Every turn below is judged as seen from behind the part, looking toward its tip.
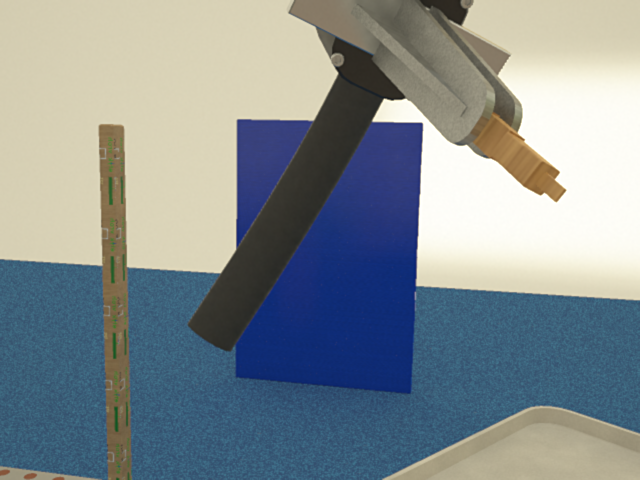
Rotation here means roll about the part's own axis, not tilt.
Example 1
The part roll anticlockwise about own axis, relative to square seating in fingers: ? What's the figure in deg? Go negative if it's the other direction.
5
